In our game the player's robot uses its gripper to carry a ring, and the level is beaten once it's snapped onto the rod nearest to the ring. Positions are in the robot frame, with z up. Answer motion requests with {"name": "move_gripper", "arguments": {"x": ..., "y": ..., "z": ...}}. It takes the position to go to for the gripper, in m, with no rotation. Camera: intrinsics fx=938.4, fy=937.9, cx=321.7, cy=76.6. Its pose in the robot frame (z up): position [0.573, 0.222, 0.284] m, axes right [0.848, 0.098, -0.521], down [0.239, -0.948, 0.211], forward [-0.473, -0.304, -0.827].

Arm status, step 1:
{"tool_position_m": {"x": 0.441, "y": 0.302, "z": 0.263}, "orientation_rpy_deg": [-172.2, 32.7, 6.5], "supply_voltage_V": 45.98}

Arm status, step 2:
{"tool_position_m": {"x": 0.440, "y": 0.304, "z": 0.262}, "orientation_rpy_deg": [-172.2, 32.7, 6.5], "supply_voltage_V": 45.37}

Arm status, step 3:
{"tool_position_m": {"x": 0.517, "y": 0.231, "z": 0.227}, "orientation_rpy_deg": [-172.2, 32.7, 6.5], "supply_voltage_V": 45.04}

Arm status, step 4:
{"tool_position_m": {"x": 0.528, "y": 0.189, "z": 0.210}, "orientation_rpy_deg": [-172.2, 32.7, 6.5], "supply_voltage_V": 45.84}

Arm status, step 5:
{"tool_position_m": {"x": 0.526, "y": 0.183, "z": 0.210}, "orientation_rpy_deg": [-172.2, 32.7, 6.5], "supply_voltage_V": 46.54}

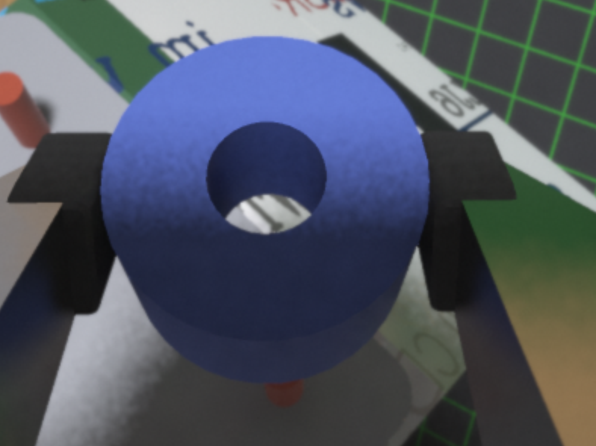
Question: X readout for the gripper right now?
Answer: 0.526
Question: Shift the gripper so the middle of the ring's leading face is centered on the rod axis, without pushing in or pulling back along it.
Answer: {"name": "move_gripper", "arguments": {"x": 0.526, "y": 0.183, "z": 0.210}}
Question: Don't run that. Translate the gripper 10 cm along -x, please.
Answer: {"name": "move_gripper", "arguments": {"x": 0.426, "y": 0.183, "z": 0.210}}
